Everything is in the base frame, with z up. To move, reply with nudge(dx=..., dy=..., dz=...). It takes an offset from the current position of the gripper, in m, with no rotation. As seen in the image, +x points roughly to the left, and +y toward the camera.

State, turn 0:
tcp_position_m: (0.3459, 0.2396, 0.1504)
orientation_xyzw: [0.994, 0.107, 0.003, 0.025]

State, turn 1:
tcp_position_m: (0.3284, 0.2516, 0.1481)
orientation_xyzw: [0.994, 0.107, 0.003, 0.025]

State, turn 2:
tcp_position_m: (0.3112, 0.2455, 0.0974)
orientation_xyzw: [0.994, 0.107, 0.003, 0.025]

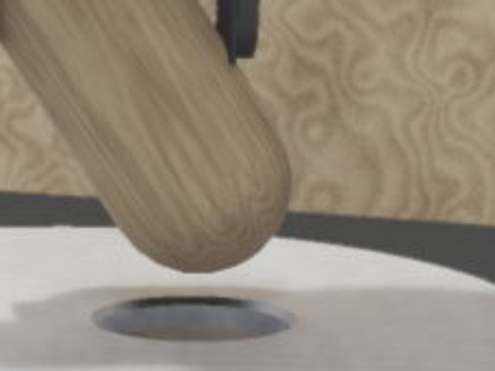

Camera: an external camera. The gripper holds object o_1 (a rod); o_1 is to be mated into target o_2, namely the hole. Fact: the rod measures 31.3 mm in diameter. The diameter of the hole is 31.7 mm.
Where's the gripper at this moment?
(0.3112, 0.2455, 0.0974)
